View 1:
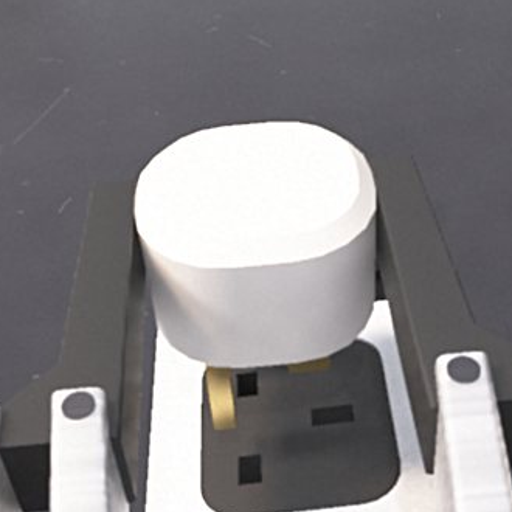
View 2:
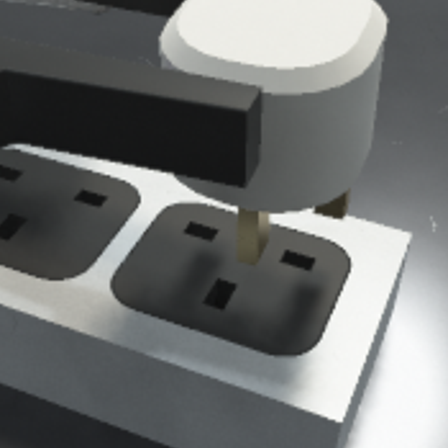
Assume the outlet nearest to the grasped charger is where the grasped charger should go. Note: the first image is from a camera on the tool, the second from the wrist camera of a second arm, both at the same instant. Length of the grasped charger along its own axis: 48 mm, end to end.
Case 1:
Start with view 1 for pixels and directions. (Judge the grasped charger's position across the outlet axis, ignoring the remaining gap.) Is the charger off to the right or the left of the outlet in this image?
The left

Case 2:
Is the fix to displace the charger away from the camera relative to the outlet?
No

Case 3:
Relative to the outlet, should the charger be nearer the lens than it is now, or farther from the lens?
Nearer

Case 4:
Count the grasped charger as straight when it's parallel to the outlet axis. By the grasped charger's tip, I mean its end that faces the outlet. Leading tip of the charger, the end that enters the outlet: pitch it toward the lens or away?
Toward the lens

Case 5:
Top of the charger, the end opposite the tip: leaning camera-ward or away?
Camera-ward

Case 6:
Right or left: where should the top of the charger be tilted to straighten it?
left
